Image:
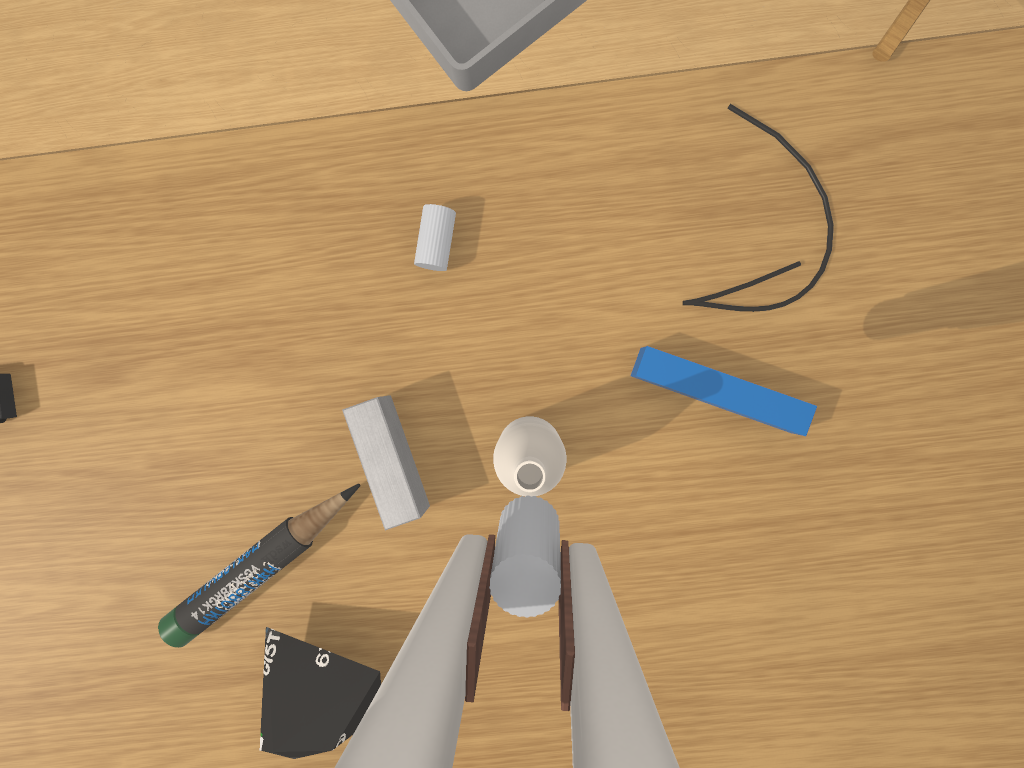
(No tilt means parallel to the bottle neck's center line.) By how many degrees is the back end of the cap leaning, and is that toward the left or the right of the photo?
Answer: 2°, toward the left.

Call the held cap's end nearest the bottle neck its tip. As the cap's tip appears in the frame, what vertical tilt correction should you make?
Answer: Tip tilted down

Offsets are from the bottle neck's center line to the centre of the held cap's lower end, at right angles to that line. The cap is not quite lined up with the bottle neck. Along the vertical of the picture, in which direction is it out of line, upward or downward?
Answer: Downward

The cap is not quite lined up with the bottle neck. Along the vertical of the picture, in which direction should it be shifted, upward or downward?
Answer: Upward

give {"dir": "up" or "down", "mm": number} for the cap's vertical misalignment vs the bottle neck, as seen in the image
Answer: {"dir": "down", "mm": 3.4}
